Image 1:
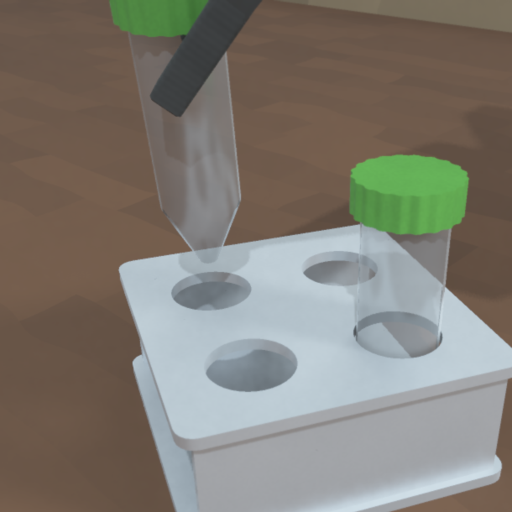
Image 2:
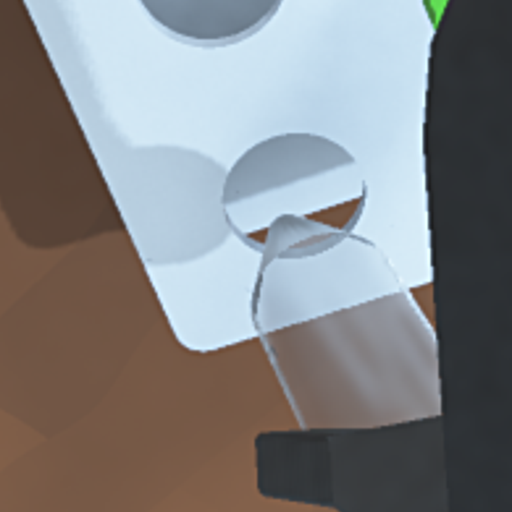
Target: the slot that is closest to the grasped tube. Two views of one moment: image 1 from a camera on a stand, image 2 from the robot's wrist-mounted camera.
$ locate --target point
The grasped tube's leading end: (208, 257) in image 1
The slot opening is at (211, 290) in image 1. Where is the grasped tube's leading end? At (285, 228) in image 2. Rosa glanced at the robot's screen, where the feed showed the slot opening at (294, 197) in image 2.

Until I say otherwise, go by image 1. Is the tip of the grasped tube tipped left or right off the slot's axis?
right

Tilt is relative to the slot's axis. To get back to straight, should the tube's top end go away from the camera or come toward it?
Away

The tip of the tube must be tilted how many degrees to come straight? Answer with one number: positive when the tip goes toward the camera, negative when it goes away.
+11°

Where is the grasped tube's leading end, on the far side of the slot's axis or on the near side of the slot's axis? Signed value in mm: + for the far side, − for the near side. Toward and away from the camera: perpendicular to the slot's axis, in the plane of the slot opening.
+2.0
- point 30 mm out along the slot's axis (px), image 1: (203, 188)
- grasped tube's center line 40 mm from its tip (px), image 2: (372, 387)
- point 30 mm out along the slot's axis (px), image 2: (312, 302)
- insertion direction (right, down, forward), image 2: [-0.01, -0.55, 0.83]
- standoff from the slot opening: 9.1 mm
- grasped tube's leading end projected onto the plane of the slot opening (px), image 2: (280, 199)
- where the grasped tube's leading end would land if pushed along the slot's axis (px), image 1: (211, 286)
